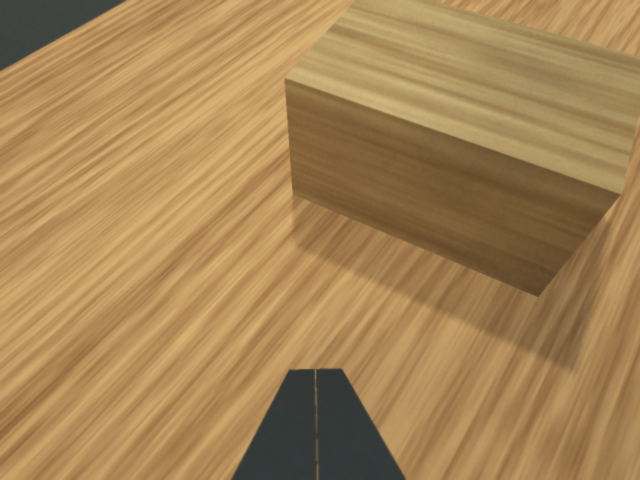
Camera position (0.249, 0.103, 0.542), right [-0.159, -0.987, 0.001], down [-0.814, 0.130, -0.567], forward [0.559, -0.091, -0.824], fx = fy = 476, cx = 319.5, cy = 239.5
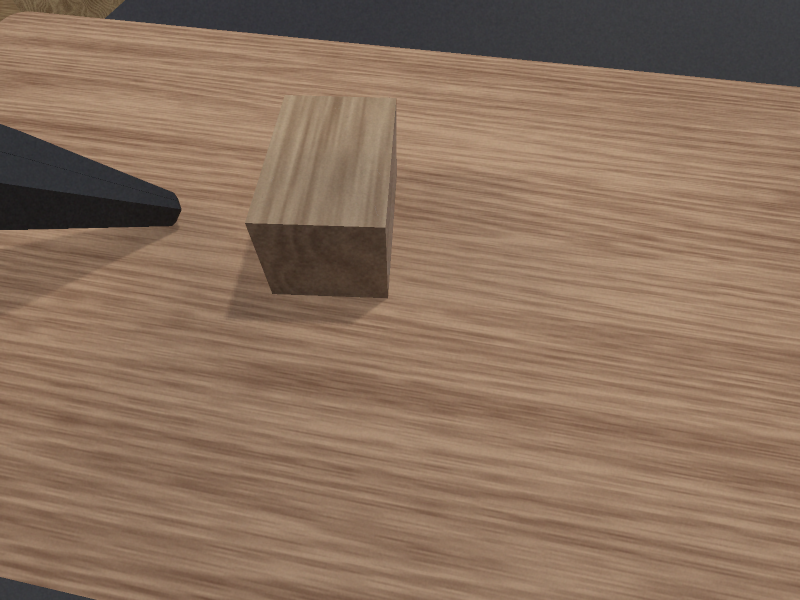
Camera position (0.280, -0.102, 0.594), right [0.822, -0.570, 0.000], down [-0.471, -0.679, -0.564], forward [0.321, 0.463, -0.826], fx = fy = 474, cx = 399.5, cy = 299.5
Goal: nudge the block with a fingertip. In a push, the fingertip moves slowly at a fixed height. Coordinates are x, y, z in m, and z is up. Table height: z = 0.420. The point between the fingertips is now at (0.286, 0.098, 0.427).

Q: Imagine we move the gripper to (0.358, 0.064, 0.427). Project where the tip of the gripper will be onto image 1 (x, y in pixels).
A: (382, 155)

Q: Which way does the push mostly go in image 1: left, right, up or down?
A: up

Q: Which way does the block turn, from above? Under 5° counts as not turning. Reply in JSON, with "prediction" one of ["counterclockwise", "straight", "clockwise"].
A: {"prediction": "clockwise"}
